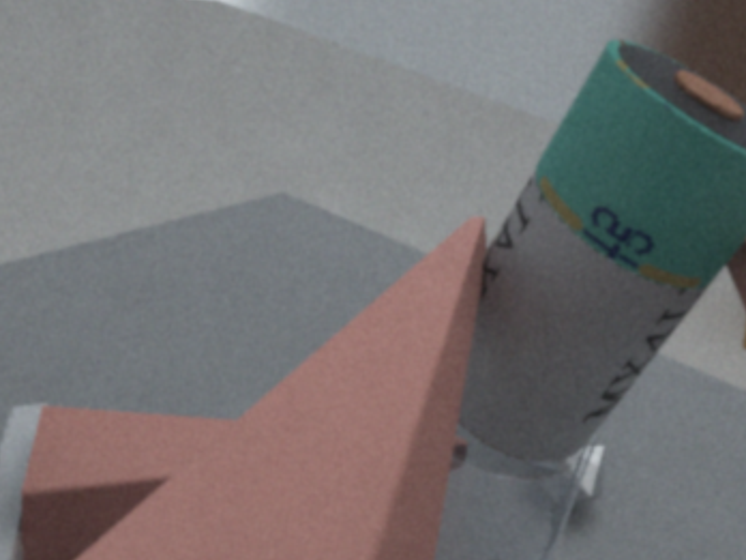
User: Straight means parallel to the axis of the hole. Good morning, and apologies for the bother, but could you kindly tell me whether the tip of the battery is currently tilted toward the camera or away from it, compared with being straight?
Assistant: Away
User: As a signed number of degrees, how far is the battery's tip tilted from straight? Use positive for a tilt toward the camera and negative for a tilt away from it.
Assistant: -7°
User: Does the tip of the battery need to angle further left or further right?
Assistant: Further right
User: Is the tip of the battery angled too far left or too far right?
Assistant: Too far left
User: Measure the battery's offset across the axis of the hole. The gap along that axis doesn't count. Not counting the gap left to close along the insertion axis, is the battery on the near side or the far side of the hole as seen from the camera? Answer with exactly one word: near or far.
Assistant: near
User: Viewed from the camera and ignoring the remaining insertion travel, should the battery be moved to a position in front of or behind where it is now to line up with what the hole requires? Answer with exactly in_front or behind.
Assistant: behind
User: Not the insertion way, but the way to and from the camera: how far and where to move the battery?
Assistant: 4.5 mm farther from the camera
